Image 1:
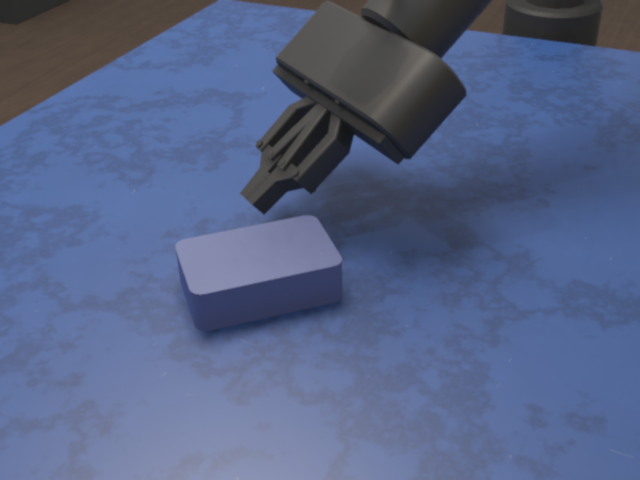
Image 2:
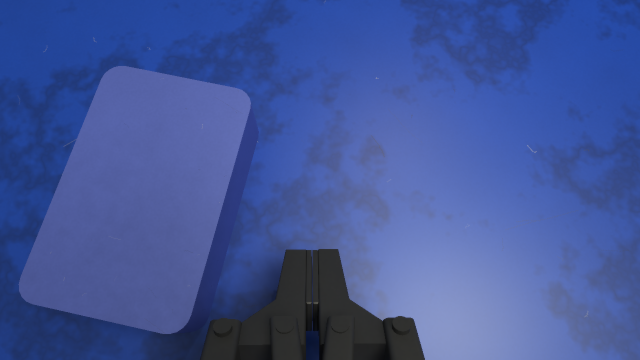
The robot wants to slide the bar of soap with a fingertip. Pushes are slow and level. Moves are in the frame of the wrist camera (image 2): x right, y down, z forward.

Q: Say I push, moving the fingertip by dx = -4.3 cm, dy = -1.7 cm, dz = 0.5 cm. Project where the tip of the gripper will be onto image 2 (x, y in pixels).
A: (177, 206)

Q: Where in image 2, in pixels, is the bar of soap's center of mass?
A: (155, 197)

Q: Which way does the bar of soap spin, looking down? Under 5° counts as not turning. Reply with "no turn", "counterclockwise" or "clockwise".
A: no turn

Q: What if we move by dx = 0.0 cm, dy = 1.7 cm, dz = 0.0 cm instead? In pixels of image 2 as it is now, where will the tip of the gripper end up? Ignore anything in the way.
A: (311, 318)
